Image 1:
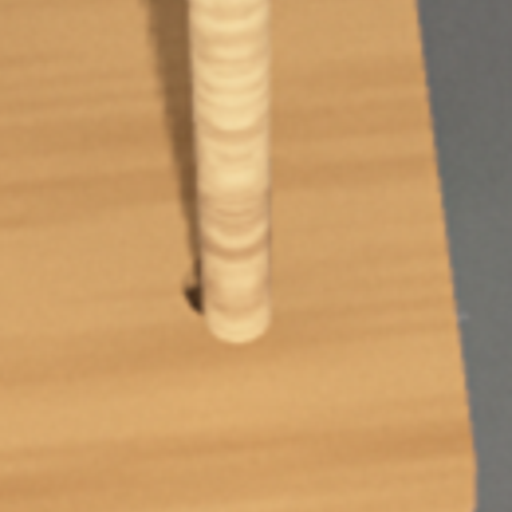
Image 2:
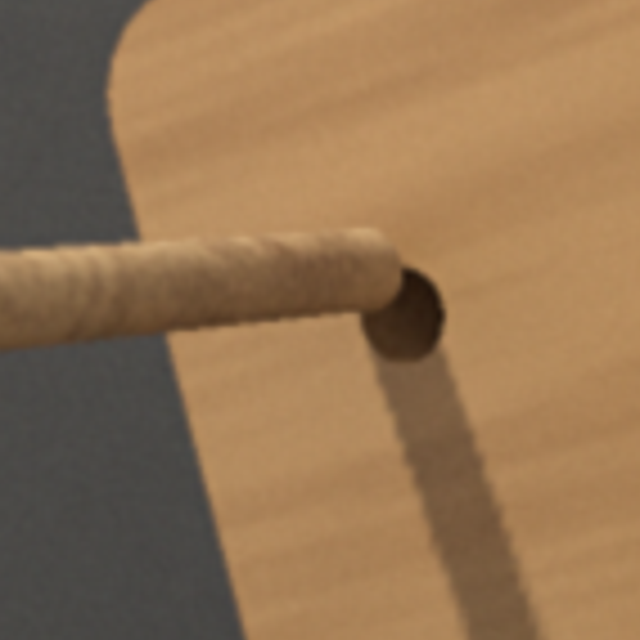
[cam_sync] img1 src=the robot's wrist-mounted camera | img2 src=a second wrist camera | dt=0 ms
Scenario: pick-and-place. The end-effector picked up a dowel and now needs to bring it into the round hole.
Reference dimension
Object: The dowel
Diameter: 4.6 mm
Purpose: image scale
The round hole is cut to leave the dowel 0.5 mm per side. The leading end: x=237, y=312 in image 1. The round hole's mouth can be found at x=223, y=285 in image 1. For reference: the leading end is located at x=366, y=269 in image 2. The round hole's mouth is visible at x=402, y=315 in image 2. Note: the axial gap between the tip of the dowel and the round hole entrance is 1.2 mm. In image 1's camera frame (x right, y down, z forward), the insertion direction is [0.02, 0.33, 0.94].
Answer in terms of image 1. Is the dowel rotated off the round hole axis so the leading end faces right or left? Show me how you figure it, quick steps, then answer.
Leading end at x=237, y=312
30 mm back along its center line: x=230, y=40
If it were straight, that would be at x=210, y=42
The difference has a component of 19.9 px right
At about 17.31 px/mm, that's 19.9 / 17.31 = 1.1 mm
Its rear end leans asin(1.1 / 30) = 2° that way, so its leading end points left
Answer: Left
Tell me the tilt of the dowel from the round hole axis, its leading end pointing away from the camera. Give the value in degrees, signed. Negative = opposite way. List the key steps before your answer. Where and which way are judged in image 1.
If it were straight, the dowel would be seen about 31° from end-on
It's seen about 31° from end-on
Its rear end leans 31 - 31 = 0°
Answer: 0
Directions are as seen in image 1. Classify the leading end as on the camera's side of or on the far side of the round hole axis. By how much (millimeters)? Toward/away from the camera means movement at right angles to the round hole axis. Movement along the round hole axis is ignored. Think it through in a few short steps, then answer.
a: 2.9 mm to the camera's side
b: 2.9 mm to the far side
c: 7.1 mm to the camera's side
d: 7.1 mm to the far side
Image 1: leading end at x=237, y=312, round hole at x=223, y=285
Image 2: leading end at x=366, y=269, round hole at x=402, y=315
Let g be the gap along the axis, d the offset away from image 1's camera, and s the offset to the right in image 1
s ≈ 0.8 mm
In image 1 it looks -1.9 mm out along the axis: 0.52 g + 0.85 d = -1.9
In image 2 it looks 1.7 mm out along the axis: 0.51 g - 0.16 d + 0.85 s = 1.7
Solving: g = 1.1 mm, d = -2.9 mm
Answer: a
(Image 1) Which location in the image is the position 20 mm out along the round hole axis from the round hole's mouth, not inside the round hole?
x=205, y=114
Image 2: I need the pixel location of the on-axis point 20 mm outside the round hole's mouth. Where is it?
x=200, y=335
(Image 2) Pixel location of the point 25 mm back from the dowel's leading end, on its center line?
x=86, y=294
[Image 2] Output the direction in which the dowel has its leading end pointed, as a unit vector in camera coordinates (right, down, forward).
[0.50, -0.06, 0.87]
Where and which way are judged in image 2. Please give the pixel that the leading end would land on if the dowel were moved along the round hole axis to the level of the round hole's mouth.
x=377, y=269
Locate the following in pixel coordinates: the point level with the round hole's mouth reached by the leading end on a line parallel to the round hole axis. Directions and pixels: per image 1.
x=238, y=321
